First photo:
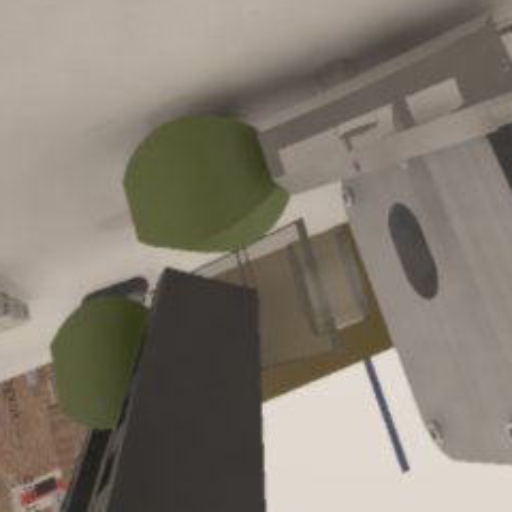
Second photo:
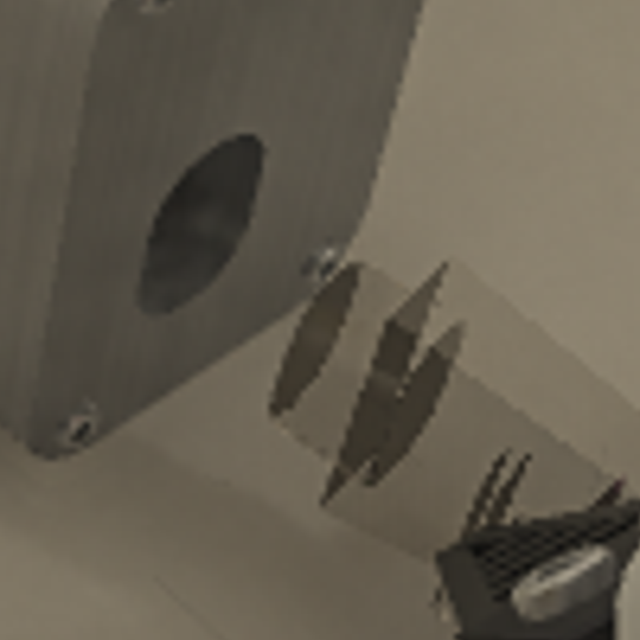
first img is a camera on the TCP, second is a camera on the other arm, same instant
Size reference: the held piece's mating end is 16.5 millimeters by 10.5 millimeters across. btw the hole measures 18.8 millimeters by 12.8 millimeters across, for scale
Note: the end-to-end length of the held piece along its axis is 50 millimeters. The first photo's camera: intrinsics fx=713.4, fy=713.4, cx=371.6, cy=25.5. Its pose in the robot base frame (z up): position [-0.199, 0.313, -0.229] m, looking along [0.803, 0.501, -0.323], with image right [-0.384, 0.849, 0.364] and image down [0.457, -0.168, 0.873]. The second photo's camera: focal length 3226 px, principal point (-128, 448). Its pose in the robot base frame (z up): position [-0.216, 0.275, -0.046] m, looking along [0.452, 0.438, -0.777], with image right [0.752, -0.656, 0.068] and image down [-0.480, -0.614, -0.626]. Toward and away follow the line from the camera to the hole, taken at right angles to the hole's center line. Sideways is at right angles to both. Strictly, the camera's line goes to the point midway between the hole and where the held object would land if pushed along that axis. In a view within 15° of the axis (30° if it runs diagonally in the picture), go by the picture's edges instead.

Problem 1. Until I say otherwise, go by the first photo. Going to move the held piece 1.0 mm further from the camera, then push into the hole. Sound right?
Not yet. Tilt the held piece's rear end 9.9° nearer to the camera, pivoting on its tip. Turn it 2.5° anticlockwise, as seen from its rear end. Then make that move, and push it straight in.
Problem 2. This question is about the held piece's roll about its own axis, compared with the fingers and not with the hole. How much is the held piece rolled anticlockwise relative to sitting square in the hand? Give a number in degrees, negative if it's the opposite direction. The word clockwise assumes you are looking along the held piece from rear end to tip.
-19.4
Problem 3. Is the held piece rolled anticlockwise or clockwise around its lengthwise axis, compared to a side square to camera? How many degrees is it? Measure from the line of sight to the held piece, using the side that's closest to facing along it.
Clockwise, 0.1°
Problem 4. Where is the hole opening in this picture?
(412, 250)
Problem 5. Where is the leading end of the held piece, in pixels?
(351, 271)
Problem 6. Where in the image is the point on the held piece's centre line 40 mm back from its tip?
(122, 354)
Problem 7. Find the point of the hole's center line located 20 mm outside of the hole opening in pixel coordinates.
(319, 287)
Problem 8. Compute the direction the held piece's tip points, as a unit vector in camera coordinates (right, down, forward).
[0.91, -0.22, 0.35]
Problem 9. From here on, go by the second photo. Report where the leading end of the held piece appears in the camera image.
(314, 340)
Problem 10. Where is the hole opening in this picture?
(200, 227)
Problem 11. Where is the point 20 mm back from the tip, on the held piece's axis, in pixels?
(531, 480)
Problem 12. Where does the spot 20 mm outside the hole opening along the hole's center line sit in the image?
(383, 379)
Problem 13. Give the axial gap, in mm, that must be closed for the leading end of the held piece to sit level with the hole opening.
13.7 mm
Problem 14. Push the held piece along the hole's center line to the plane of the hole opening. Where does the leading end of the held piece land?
(191, 237)
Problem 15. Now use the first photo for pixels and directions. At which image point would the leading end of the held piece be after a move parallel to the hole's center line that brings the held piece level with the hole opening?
(413, 246)
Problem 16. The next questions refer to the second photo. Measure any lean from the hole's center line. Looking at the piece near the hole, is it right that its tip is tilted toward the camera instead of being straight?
Yes
